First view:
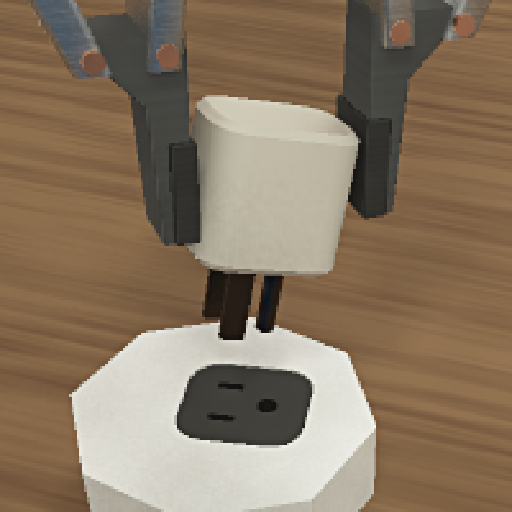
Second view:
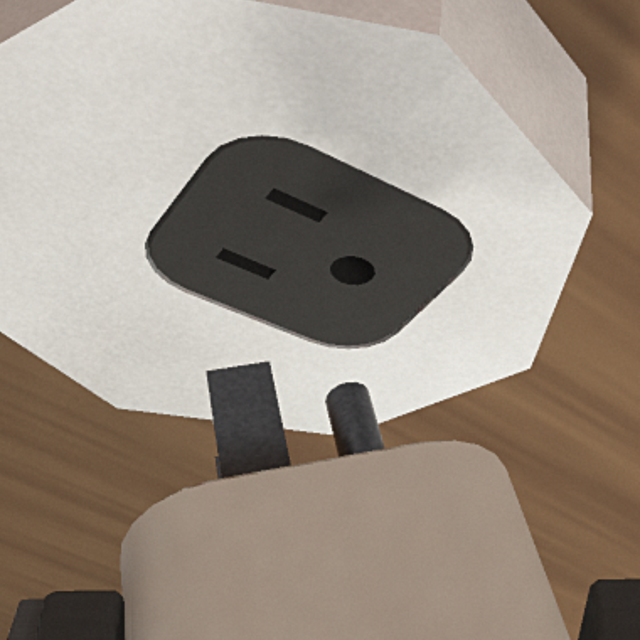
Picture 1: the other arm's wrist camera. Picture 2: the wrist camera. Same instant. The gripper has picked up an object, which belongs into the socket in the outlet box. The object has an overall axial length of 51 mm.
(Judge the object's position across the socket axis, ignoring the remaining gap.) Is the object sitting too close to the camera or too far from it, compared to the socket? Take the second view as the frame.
Too close

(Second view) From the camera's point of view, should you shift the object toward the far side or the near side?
The far side

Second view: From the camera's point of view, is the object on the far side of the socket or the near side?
The near side

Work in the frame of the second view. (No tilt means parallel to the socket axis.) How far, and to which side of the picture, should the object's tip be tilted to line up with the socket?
15° to the right

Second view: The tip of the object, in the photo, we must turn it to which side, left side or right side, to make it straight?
right

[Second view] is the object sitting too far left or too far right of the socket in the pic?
too far right

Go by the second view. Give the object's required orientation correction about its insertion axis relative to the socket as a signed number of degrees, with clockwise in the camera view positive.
30°

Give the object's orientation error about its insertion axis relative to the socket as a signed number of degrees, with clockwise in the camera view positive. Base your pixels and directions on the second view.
-30°

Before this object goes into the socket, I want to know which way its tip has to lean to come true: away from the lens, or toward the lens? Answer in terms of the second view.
Toward the lens
